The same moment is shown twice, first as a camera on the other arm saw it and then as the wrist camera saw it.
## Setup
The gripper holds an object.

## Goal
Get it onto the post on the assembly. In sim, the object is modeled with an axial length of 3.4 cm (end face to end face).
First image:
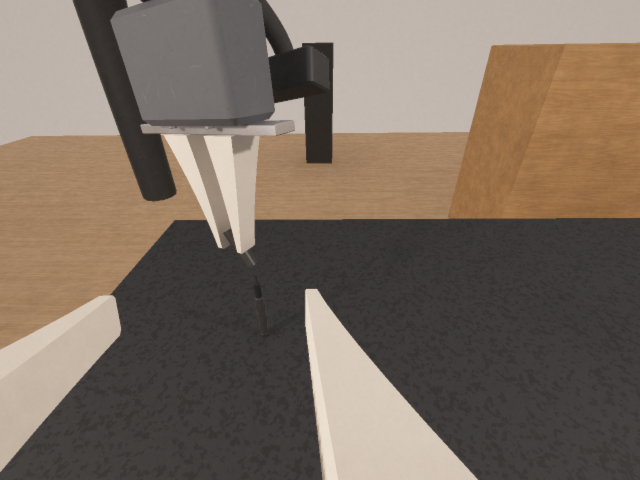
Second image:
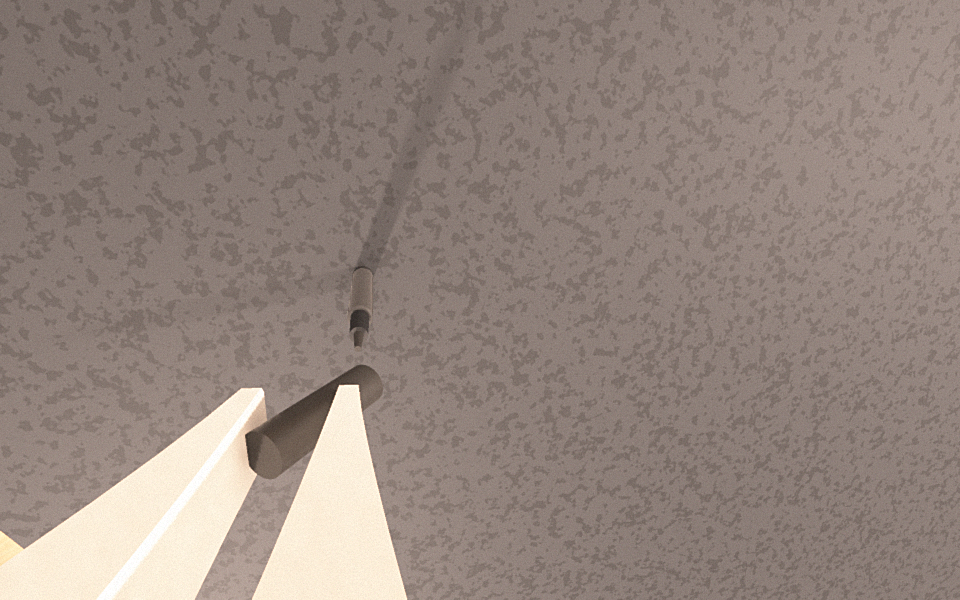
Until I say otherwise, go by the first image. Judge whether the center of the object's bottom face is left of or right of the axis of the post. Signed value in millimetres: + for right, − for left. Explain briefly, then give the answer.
Leading end at [252, 265], post at [255, 274]
Gap along the axis ≈ 13.2 mm
Pushed straight on, it lands at [254, 278]
Its miss has a component of 1.4 px left
Scale that way ≈ 1.23 px/mm
Offset = 1.4 / 1.23 = 1.1 mm
=> -1.1

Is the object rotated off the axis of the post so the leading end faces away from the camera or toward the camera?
Toward

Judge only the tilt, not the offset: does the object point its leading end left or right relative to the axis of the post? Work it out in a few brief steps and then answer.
Leading end at [252, 265]
30 mm back along its center line: [231, 234]
If it were straight, that would be at [246, 234]
The difference has a component of 15.3 px left
At about 1.35 px/mm, that's 15.3 / 1.35 = 11.3 mm
Its tail end leans asin(11.3 / 30) = 22° that way, so its leading end points right
=> Right

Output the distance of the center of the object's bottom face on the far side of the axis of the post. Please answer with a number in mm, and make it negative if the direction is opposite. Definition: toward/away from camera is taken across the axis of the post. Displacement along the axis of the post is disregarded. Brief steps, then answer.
The first image: leading end at [252, 265], post at [255, 274]
The second image: leading end at [366, 383], post at [357, 349]
Let g be the gap along the axis, d the offset away from the first image's camera, and s the offset to the right in the first image
s ≈ -1.1 mm
In the first image it looks 7.7 mm out along the axis: 0.78 g + 0.62 d = 7.7
In the second image it looks 8.5 mm out along the axis: 0.41 g - 0.56 d - 0.72 s = 8.5
Solving: g = 13.2 mm, d = -4.1 mm
=> -4.1

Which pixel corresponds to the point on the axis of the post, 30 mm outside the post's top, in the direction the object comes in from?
[250, 245]

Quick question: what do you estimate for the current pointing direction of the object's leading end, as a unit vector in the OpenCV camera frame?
[0.49, 0.85, 0.19]

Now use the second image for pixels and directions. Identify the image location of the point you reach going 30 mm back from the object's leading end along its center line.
[277, 444]

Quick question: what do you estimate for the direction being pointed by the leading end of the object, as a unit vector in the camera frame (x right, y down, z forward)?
[0.39, -0.26, 0.88]

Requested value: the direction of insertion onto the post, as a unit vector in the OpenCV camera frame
[-0.20, -0.32, 0.93]

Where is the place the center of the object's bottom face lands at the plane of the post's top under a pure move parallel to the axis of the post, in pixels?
[367, 360]
